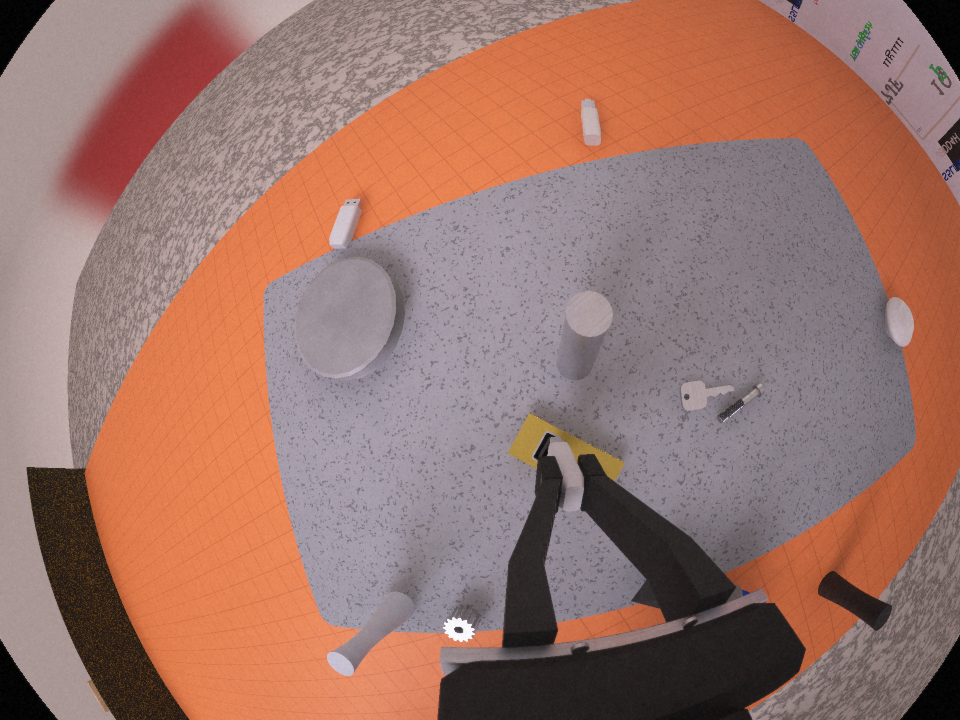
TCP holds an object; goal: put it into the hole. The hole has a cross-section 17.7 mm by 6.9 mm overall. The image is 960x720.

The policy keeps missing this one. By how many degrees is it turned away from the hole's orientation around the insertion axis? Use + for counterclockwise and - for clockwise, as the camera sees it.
26°
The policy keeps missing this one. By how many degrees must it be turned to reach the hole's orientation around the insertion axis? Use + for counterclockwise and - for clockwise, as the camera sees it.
-26°
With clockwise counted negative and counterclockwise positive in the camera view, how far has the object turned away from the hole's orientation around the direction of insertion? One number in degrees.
+26°
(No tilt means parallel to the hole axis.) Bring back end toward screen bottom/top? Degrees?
Toward screen top, 25°
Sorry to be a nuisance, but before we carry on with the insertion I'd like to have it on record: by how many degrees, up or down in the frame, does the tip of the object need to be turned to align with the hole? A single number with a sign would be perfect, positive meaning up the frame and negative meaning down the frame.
-25°
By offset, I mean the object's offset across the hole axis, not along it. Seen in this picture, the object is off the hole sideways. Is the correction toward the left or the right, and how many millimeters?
Toward the left, 5.9 mm
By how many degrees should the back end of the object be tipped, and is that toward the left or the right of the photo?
12°, toward the left.
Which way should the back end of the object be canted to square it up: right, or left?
It should be canted left.
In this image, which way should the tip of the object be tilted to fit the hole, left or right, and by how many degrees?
Right, 12 degrees
